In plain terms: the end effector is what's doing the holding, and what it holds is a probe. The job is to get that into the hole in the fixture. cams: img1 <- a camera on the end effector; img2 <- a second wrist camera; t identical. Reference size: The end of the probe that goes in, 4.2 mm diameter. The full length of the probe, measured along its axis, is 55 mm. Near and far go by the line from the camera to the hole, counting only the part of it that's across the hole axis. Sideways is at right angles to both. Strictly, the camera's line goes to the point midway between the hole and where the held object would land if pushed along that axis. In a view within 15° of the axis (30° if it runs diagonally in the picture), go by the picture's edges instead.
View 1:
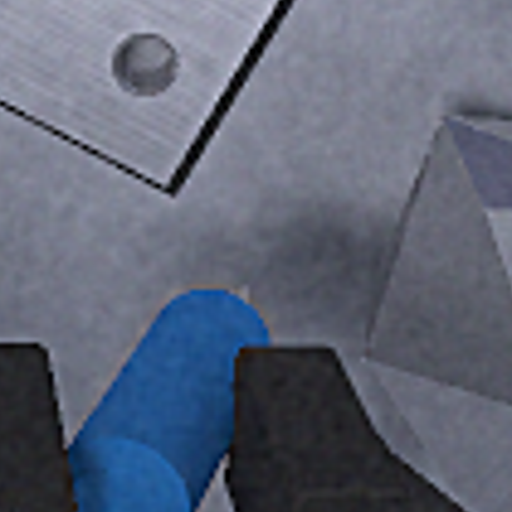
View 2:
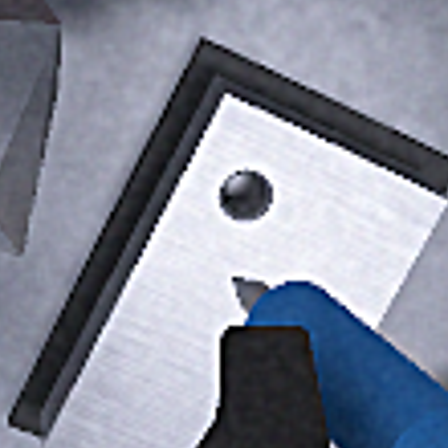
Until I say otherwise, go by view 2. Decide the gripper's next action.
Swing the probe's tail end 13° to the left and 6° toward the viewer, pivoting on its tip. Move the probe 6.1 mm to the right and 12.2 mm away from the viewer. Then push it straight in.
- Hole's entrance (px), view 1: [145, 65]
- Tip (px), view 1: [244, 288]
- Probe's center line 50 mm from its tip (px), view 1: [126, 489]
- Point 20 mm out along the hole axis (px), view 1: [146, 106]
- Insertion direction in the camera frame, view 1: [0.10, -0.43, 0.90]
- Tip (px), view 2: [234, 278]
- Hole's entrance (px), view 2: [246, 196]
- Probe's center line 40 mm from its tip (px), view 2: [381, 410]
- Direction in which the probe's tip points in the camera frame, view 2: [-0.37, -0.41, 0.84]
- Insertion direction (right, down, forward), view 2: [-0.13, -0.43, 0.89]
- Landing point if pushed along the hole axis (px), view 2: [181, 145]
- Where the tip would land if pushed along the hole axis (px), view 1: [221, 132]
